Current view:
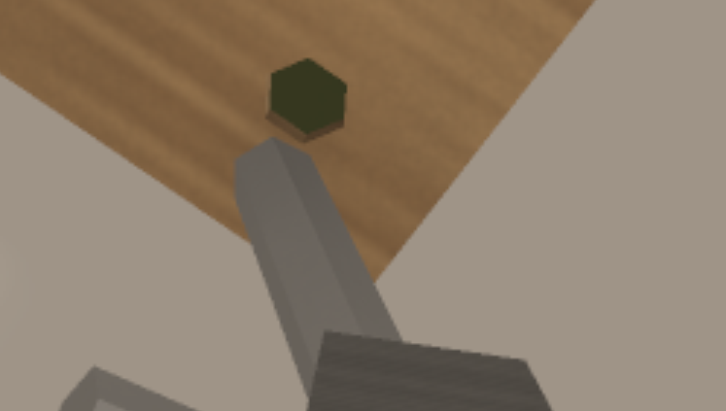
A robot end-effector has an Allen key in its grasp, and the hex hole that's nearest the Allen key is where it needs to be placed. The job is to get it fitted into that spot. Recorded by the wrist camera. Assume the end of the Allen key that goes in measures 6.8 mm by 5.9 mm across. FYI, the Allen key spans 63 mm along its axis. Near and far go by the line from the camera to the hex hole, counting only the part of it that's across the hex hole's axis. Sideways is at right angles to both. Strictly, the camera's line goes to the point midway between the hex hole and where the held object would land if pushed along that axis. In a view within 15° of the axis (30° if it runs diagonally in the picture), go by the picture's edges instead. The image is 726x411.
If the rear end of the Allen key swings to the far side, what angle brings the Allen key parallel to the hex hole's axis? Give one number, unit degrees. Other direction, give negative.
8.6
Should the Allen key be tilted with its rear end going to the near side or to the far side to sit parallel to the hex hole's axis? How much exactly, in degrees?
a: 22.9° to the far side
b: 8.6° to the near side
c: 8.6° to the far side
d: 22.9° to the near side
c
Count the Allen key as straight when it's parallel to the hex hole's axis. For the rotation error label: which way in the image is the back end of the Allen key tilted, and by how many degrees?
Right, 15.7°
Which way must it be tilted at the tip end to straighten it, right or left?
right
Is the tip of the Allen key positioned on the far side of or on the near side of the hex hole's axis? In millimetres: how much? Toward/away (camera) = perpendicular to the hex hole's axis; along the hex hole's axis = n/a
6 mm to the far side
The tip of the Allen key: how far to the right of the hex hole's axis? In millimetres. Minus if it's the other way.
0
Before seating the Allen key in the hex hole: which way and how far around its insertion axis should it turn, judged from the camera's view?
clockwise 4.5°
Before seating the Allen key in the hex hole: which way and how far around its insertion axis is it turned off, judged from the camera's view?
counterclockwise 4.5°
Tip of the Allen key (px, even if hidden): [272, 176]
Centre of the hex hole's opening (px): [305, 101]
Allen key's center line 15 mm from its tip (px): [303, 249]
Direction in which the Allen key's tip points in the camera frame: [-0.16, -0.28, 0.95]
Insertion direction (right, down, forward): [0.15, -0.31, 0.94]
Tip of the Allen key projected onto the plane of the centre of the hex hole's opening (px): [278, 161]
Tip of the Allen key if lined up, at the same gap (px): [299, 115]
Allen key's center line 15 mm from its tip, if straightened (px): [237, 255]
